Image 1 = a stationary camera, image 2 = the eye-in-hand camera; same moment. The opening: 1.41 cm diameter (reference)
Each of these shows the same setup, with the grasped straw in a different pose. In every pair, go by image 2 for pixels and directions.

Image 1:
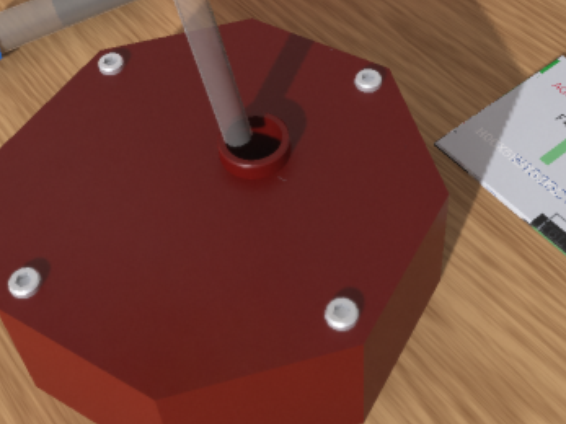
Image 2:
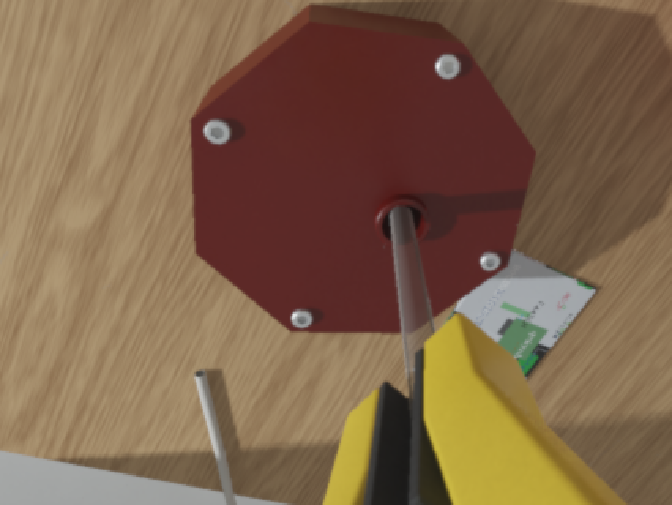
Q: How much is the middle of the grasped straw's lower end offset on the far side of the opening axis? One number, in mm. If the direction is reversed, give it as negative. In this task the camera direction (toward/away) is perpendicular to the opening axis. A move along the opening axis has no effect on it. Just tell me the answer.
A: -3.9

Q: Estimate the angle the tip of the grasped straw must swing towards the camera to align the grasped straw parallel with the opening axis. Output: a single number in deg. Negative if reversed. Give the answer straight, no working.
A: 7

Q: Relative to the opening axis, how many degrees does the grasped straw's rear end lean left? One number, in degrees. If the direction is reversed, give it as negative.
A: 3

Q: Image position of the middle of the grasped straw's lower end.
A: (401, 215)

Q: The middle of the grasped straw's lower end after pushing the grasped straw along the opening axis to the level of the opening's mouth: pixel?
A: (400, 215)

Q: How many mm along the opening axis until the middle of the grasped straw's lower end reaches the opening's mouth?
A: 0.6 mm

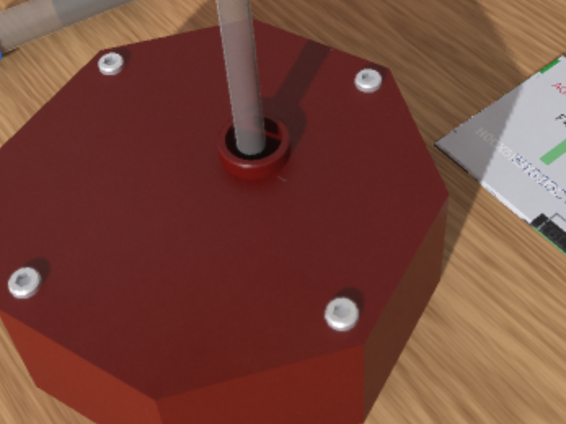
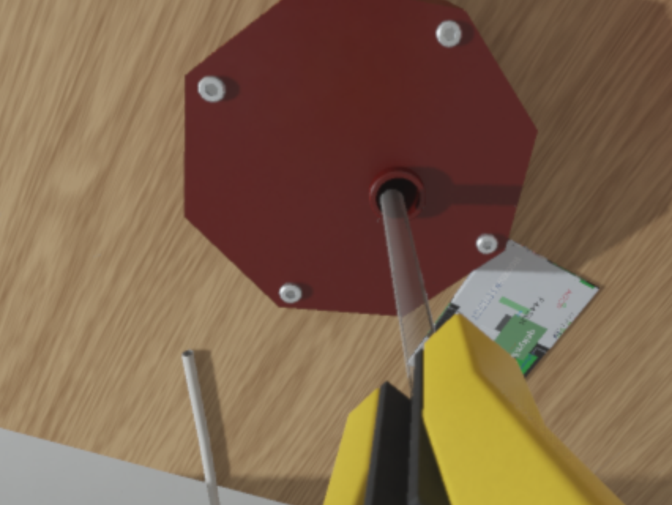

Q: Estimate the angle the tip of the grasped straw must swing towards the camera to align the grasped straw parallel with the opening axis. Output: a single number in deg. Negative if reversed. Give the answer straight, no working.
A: 0

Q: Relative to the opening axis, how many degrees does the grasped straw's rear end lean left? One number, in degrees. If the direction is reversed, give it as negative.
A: 0

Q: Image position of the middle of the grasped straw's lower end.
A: (392, 199)

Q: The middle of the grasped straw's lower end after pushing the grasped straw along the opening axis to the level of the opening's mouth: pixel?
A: (392, 199)

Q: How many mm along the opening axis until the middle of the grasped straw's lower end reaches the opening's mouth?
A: 0.2 mm

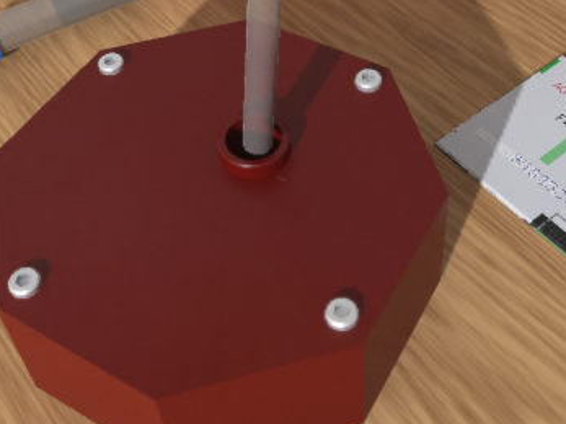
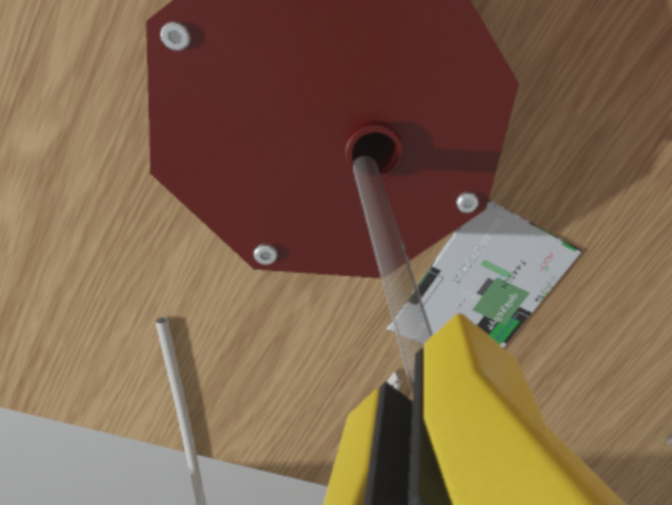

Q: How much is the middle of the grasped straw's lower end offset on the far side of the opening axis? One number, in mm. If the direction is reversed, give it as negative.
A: 2.1

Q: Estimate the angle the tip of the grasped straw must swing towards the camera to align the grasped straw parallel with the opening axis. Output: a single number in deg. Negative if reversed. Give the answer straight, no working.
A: -6

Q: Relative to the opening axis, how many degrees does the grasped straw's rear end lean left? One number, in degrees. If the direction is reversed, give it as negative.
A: -3

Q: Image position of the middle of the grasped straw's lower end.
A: (364, 166)

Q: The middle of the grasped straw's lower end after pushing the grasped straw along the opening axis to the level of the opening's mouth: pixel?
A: (364, 163)

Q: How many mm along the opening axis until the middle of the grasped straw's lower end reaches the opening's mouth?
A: 2.7 mm

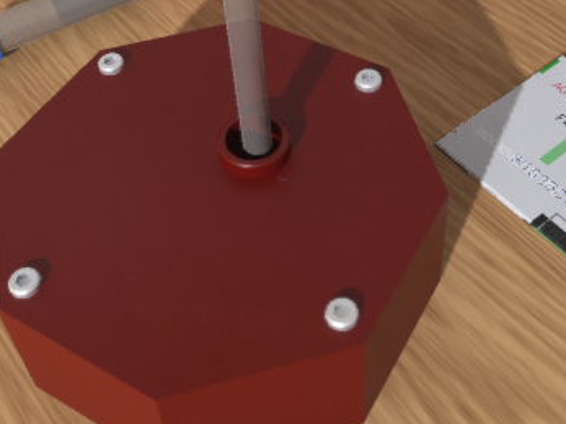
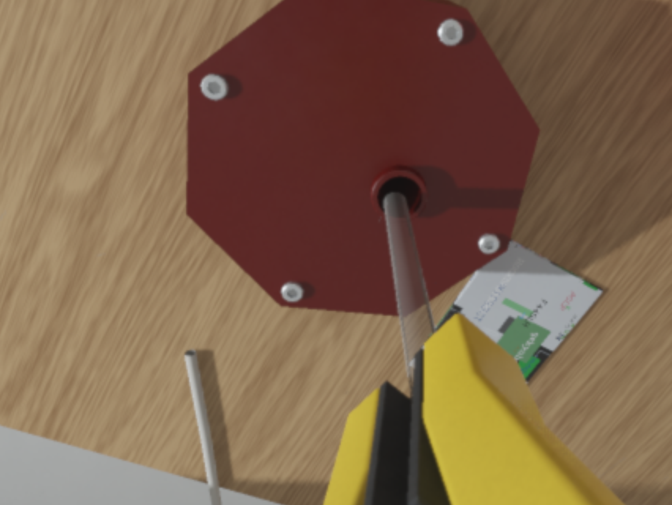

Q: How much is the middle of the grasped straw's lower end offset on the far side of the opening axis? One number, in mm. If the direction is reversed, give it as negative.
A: 1.4

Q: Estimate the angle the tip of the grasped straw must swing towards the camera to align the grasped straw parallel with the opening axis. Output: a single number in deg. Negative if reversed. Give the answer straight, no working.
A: 0

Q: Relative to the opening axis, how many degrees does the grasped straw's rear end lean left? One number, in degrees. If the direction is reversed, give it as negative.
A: 0

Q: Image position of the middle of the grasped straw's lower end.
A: (395, 202)

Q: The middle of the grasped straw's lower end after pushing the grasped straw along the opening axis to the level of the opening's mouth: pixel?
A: (395, 202)

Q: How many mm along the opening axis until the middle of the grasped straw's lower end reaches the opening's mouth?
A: 0.2 mm

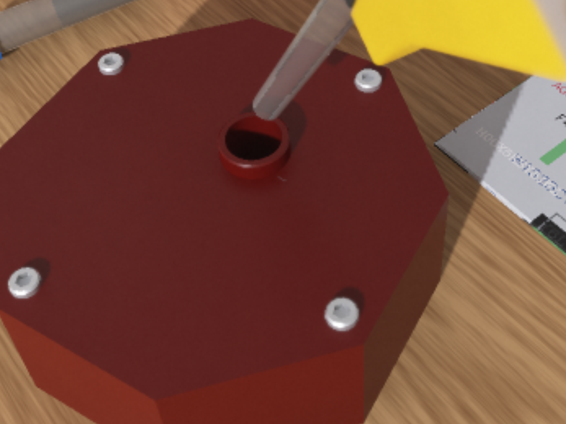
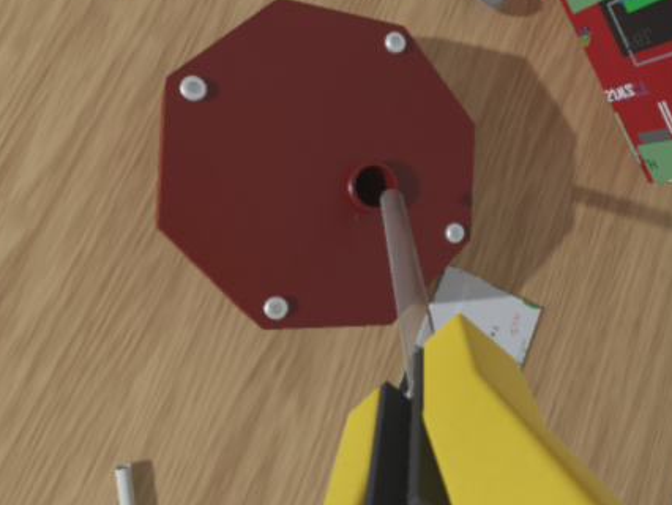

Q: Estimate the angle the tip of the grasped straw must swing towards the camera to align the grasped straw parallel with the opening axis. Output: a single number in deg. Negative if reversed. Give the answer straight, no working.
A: 22

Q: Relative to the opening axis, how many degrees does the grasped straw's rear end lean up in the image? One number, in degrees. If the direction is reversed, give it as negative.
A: -23

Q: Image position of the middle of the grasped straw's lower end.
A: (392, 199)

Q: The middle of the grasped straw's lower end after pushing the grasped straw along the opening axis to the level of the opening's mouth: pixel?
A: (375, 201)

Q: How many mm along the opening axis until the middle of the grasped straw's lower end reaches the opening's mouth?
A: 13.6 mm
